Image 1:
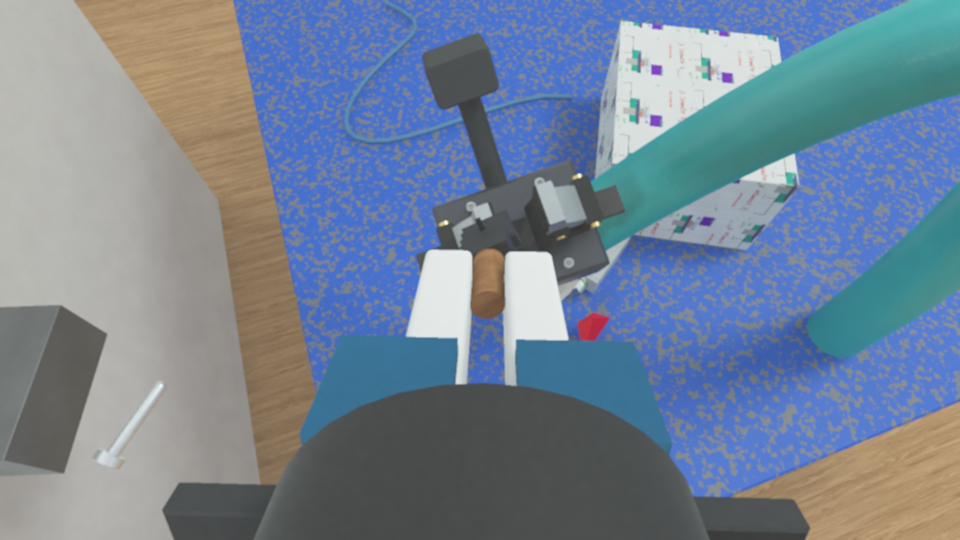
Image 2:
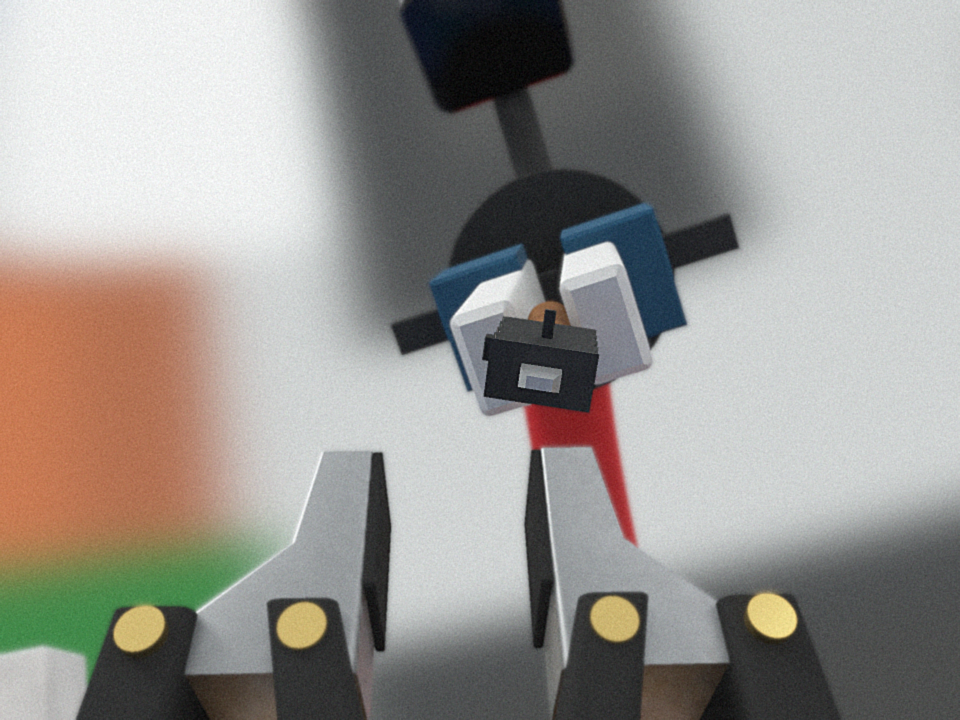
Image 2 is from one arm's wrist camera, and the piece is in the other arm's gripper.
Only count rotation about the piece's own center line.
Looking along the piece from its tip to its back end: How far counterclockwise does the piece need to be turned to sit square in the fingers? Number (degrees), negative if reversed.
26
